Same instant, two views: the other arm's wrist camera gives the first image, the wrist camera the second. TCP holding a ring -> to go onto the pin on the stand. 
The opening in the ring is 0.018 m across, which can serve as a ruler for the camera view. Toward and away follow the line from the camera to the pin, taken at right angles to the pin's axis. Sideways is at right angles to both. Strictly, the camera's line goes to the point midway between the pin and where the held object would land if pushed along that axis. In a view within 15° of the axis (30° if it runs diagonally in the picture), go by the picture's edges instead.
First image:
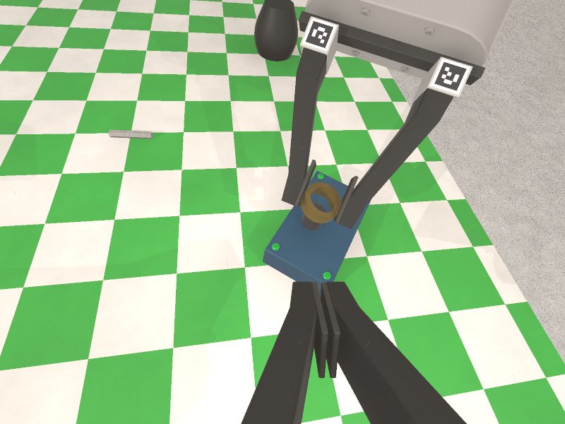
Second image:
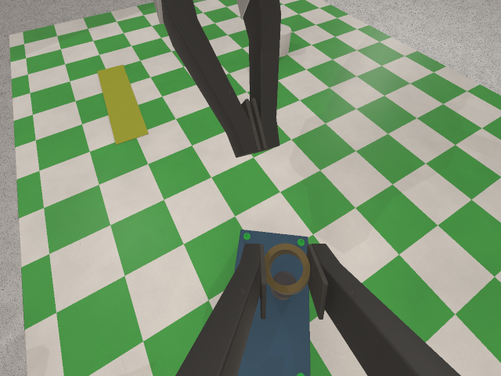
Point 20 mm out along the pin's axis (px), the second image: x=289, y=277
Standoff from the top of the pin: 12 mm
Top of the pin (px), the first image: x=316, y=209
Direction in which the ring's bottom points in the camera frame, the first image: [-0.30, 0.44, 0.85]
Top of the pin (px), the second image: x=284, y=283
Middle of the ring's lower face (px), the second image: x=286, y=270
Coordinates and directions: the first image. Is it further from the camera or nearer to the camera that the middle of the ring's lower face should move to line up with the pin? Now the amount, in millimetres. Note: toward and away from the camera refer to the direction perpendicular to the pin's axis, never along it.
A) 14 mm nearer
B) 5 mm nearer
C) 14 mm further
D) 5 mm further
D
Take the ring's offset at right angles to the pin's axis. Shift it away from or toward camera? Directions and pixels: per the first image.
Away
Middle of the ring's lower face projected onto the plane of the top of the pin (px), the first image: x=313, y=215
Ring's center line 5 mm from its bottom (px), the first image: x=321, y=202
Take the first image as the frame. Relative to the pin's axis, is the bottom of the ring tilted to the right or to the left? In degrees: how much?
Left, 13°
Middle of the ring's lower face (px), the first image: x=317, y=206
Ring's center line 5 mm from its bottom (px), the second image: x=286, y=268
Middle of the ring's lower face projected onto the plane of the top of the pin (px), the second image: x=284, y=274
